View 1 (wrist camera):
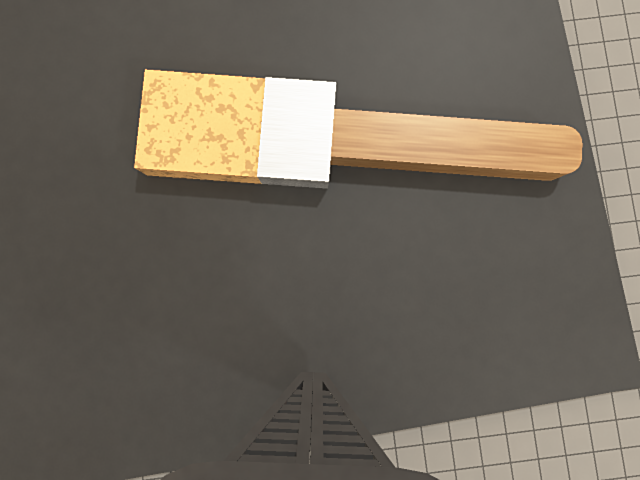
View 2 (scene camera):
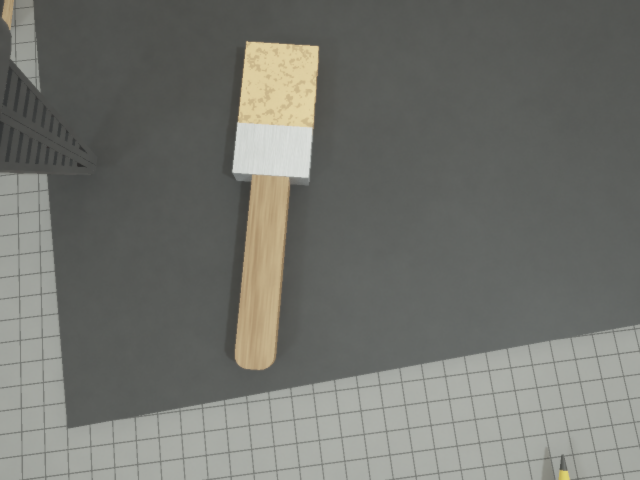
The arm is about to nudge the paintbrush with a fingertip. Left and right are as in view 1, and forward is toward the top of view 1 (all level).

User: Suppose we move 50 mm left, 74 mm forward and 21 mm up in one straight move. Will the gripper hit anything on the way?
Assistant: No.
